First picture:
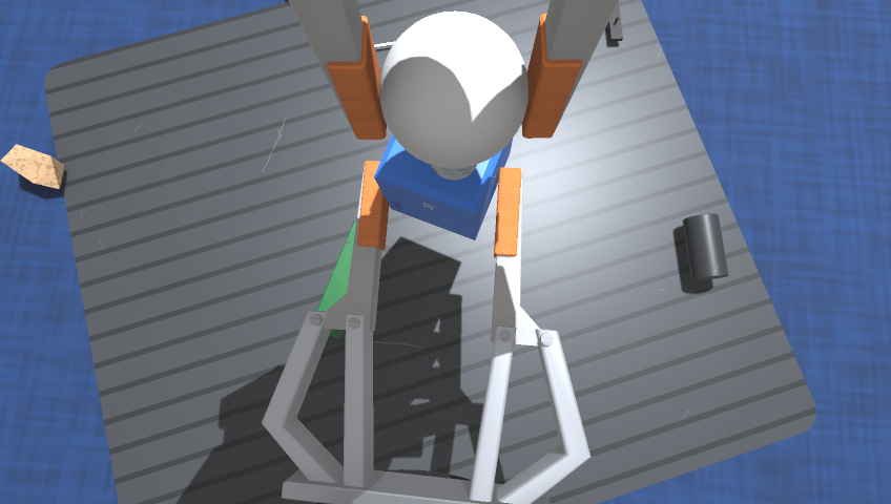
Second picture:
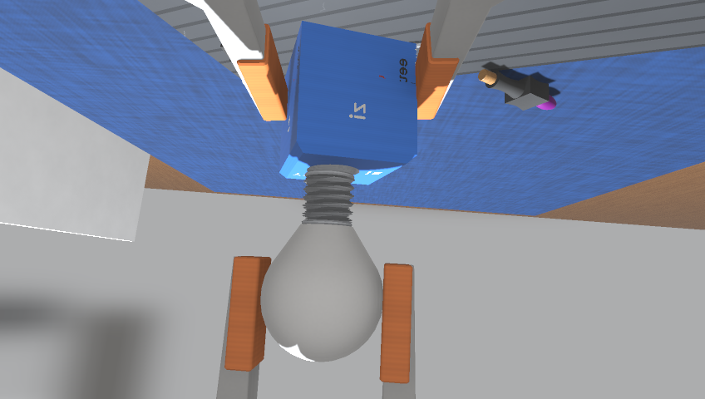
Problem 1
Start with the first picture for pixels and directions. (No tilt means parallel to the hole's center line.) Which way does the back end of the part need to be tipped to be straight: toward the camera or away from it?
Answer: The back end needs to be tipped toward the camera.
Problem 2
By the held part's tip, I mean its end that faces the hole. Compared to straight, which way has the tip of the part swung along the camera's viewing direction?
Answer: Toward the camera
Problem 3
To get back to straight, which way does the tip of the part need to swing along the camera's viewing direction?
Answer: Away from the camera
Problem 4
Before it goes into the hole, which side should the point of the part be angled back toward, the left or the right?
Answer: It should be angled back toward the right.
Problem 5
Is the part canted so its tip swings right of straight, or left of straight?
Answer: Left
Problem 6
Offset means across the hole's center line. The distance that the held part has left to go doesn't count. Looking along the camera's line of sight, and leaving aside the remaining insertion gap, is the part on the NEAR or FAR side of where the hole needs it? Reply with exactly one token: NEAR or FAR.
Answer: NEAR
